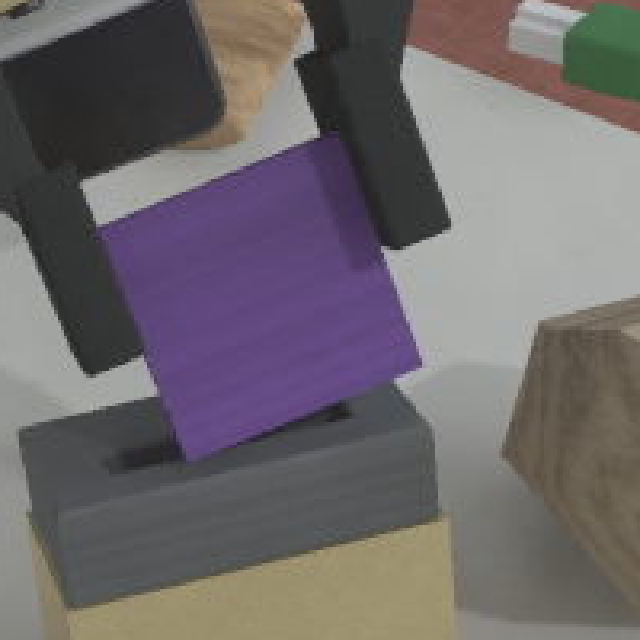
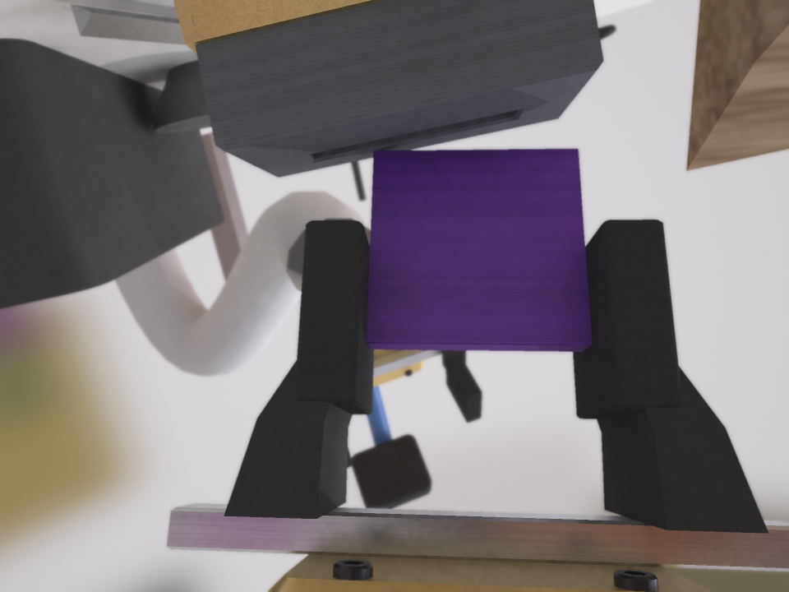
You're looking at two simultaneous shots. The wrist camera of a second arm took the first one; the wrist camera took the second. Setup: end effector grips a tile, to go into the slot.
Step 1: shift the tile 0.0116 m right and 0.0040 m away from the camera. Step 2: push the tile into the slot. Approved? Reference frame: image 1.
Not yet. That move goes the wrong way. Tilt the tile's tail end 14° right and 16° towards the camera, pivoting on its leading end. Roll it 3° counterclockwise, as seen from its tail end. Shift the tile 0.0116 m left and 0.0040 m away from the camera. Then push it straight in.
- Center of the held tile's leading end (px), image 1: (302, 412)
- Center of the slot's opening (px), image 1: (225, 435)
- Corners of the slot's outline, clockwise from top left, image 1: (100, 454), (337, 397), (351, 416), (110, 474)
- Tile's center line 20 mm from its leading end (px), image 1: (253, 283)
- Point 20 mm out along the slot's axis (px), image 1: (209, 313)
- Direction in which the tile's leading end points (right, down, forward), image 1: [0.37, 0.90, 0.24]
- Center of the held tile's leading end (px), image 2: (473, 157)
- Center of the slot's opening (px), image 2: (412, 137)
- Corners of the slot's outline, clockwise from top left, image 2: (306, 155), (520, 110), (515, 119), (314, 161)
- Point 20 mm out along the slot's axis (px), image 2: (433, 250)
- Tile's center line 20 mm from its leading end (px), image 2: (475, 259)
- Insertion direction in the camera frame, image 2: [-0.19, -0.98, -0.04]
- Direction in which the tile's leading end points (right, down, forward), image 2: [0.02, -0.96, 0.26]
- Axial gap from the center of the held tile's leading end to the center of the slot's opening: 0.0044 m
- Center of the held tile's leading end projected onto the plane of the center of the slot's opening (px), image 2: (469, 133)
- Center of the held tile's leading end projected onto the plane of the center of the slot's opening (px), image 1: (305, 438)
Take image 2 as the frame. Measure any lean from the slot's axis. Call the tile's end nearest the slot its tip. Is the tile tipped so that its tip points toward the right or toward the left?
Its tip points toward the right.
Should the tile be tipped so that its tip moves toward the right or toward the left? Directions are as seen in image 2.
Its tip should move toward the left.
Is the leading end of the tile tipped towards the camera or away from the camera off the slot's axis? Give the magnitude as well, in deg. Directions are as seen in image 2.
19° away
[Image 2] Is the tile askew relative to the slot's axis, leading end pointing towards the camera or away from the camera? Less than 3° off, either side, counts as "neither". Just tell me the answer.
Away
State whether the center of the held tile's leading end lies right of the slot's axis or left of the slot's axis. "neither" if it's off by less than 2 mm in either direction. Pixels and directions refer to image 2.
Right
